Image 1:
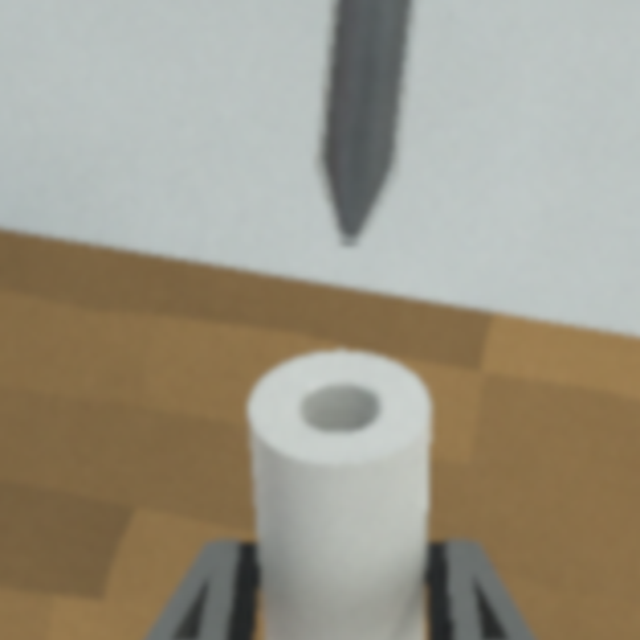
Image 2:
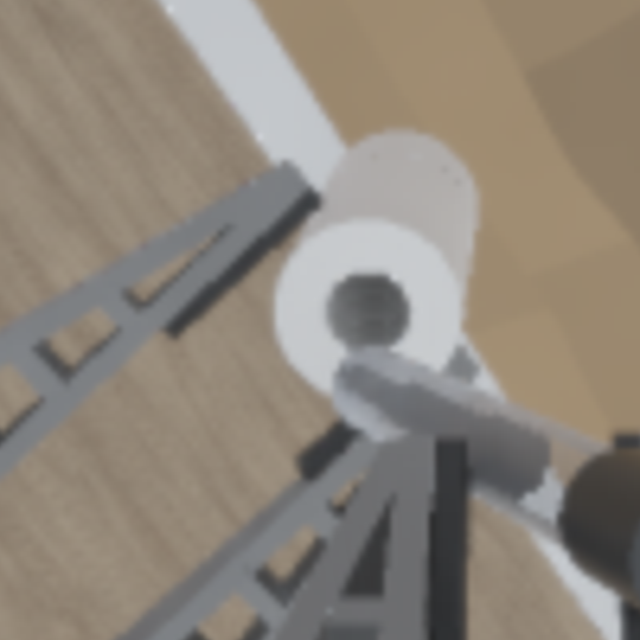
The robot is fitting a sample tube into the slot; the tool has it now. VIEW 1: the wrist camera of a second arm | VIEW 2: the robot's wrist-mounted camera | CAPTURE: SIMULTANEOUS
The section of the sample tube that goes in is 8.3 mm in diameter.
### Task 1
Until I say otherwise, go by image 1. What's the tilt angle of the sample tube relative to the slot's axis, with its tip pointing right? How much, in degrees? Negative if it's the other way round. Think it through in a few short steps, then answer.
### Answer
Tip at (349, 243)
10 mm back along its center line: (359, 144)
If it were straight, that would be at (348, 154)
The difference has a component of 11.9 px right
At about 10.15 px/mm, that's 11.9 / 10.15 = 1.2 mm
Its back end leans asin(1.2 / 10) = 7° that way, so its tip points left
Answer: -7
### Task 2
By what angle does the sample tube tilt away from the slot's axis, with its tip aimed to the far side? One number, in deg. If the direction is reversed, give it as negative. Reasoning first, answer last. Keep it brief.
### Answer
If it were straight, the sample tube would be seen about 58° from end-on
It's seen about 76° from end-on
Its back end leans 76 - 58 = 18° to the far side, so its tip points to the near side
Answer: -18
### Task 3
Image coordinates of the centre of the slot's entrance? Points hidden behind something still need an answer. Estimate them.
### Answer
(339, 405)
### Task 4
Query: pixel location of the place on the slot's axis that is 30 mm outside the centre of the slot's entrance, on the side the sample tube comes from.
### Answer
(334, 163)
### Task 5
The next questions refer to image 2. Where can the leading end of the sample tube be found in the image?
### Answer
(355, 379)
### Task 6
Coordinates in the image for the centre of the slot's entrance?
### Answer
(368, 312)
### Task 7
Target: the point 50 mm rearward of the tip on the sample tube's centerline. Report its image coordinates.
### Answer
(501, 453)
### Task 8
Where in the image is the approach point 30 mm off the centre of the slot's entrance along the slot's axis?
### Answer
(346, 384)
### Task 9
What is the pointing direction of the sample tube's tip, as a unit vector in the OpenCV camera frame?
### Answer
[-0.32, -0.15, 0.94]
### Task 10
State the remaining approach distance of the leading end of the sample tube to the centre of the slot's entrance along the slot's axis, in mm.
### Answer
21.5 mm
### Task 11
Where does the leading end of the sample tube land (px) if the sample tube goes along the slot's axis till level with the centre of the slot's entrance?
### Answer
(370, 328)
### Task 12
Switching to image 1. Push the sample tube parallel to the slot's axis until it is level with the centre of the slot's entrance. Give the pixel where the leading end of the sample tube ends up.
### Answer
(351, 411)
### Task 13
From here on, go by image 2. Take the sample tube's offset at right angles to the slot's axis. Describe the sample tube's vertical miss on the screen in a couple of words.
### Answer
Too far down
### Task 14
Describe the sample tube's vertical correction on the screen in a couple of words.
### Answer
Move it up
